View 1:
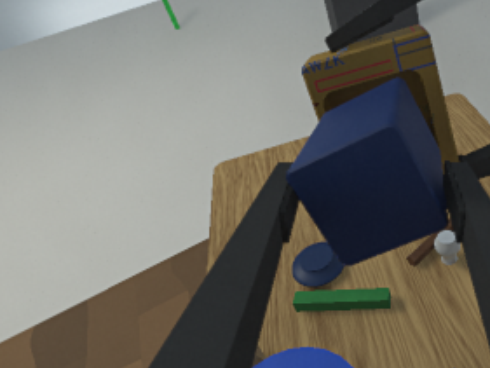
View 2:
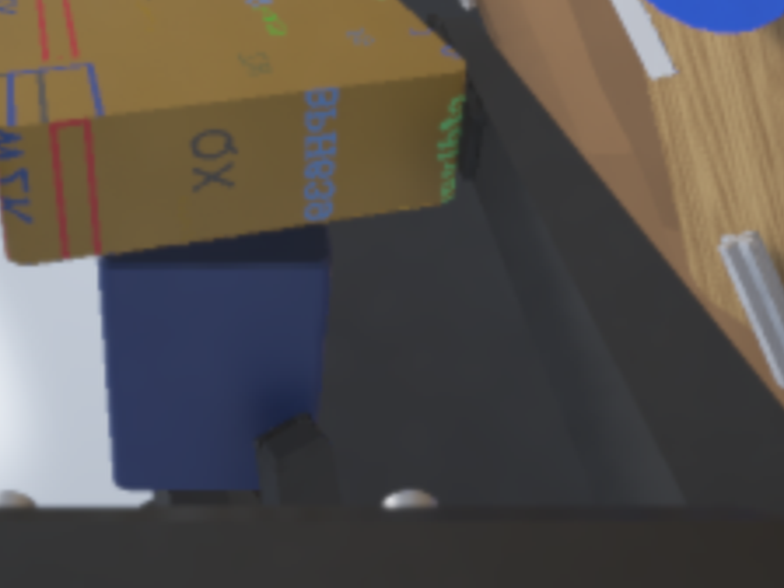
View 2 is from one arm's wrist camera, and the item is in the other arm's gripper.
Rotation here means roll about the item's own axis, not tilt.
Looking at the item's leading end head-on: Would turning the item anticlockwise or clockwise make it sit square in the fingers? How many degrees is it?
28° anticlockwise
